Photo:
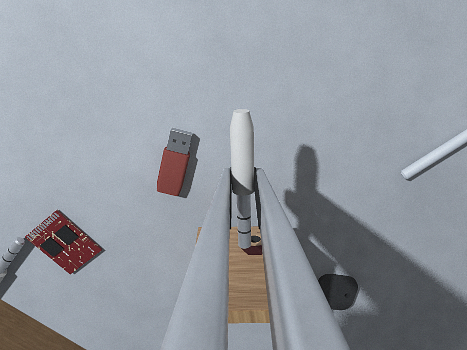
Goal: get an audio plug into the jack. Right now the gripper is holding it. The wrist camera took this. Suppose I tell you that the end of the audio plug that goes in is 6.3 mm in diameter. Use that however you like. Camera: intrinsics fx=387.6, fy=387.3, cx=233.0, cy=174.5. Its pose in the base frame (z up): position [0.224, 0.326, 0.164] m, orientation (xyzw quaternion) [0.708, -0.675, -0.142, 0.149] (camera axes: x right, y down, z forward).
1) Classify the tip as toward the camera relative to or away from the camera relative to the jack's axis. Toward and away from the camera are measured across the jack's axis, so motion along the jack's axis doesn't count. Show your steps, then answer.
Tip at (244, 246), jack at (254, 239)
Gap along the axis ≈ 8.5 mm
Pushed straight in, it lands at (244, 260)
Its miss has a component of 21.7 px toward the camera
Scale that way ≈ 1.12 px/mm
Offset = 21.7 / 1.12 = 19.4 mm
=> toward

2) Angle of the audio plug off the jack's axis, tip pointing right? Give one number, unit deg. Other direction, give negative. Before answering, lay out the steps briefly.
Tip at (244, 246)
50 mm back along its center line: (242, 149)
If it were straight, that would be at (244, 149)
The difference has a component of 2.1 px left
At about 2.31 px/mm, that's 2.1 / 2.31 = 0.9 mm
Its rear end leans asin(0.9 / 50) = 1° that way, so its tip points right
=> 1

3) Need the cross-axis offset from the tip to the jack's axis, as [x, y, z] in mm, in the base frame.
[0.4, -5.6, -19.2]

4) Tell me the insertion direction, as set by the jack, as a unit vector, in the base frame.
[-1.00, -0.06, 0.00]

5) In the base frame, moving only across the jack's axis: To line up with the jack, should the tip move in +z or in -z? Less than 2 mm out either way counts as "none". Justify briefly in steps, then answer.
Move right ≈ 4.8 mm, along [0.06, -1.00, 0.04]
Move away from the camera ≈ 19.4 mm, along [0.00, -0.04, -1.00]
z: 4.8 × 0.04 + 19.4 × -1.0 = -19.2 mm
=> -z
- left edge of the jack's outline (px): (247, 238)
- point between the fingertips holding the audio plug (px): (242, 176)
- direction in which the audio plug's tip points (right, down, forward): [0.03, 0.91, 0.40]
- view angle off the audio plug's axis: 56°
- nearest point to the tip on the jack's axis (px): (254, 225)
